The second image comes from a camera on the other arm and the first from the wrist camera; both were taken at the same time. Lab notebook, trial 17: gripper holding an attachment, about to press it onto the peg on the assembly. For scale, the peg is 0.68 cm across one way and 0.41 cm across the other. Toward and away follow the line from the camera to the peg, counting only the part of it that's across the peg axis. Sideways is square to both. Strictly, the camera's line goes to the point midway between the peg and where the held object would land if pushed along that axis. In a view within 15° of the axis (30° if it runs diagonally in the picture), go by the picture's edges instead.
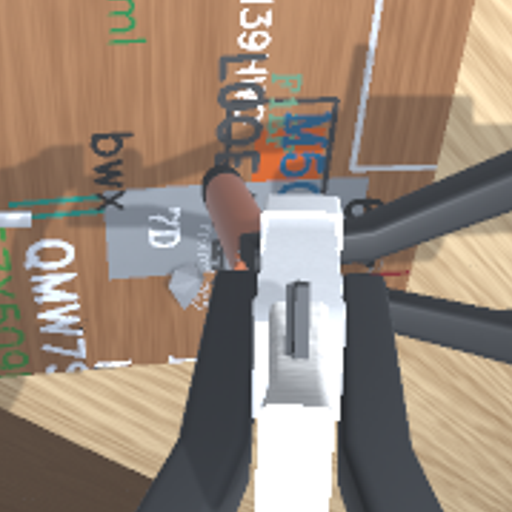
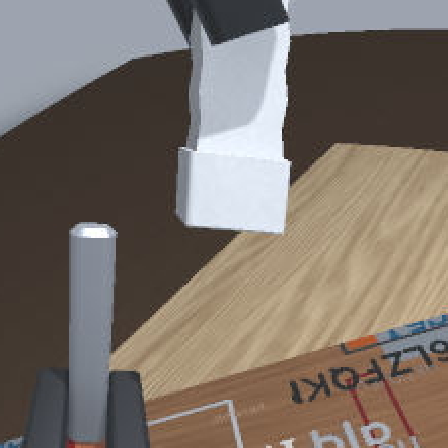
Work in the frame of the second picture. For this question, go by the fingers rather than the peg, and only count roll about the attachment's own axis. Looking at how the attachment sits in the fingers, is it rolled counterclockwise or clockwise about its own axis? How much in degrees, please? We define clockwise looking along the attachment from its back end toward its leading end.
0 degrees
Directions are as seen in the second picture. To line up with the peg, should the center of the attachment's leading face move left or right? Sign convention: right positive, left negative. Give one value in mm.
-19.6
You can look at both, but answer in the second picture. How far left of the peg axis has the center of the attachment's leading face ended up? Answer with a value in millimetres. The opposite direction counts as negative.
-19.6
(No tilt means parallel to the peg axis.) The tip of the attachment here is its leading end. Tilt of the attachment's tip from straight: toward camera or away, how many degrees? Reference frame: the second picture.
Toward, 12°
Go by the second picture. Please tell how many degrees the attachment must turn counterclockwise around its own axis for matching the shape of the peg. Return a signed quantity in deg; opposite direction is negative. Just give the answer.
0
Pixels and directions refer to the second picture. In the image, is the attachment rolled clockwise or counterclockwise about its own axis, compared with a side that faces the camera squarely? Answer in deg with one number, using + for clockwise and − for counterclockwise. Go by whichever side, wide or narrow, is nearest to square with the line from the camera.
-12
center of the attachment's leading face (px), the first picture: (301, 238)
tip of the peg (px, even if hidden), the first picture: (300, 348)
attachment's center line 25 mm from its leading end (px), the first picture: (299, 292)
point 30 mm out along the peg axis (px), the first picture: (343, 436)
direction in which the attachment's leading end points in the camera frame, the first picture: [0.07, -0.44, 0.90]
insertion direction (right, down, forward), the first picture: [-0.14, -0.44, 0.89]
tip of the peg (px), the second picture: (93, 225)
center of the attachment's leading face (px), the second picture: (227, 223)
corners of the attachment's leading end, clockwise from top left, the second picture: (174, 213), (264, 221), (284, 235), (185, 227)
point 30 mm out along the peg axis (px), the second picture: (95, 21)
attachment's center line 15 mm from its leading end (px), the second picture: (234, 124)
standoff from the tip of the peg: 1.3 mm
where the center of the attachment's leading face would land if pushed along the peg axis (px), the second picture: (226, 231)
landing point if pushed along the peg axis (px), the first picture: (299, 235)
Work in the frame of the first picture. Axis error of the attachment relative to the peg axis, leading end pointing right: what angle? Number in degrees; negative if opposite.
10
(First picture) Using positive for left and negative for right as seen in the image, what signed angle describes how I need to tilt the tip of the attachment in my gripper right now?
10°
